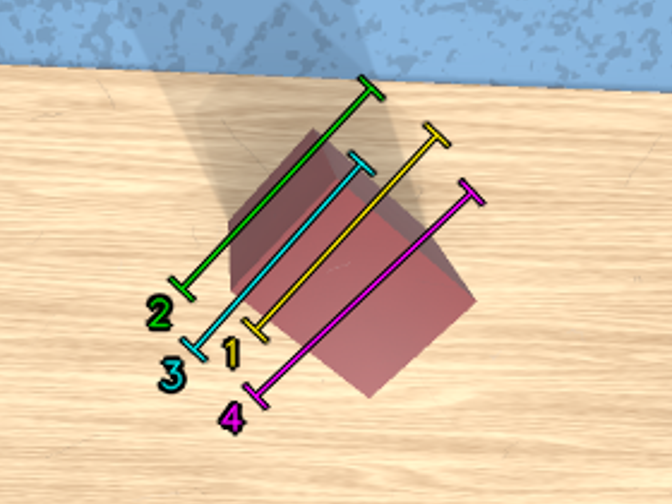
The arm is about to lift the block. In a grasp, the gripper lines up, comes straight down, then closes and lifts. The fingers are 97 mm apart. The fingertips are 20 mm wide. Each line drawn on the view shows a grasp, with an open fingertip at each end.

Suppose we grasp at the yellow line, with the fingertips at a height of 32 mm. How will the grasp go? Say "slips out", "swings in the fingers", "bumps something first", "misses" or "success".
success
